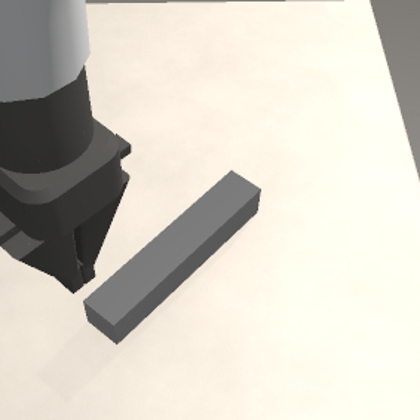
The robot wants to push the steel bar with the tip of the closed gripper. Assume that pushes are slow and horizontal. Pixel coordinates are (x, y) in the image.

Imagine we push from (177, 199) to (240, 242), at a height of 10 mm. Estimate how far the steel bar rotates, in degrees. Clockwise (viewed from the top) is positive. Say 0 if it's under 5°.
35
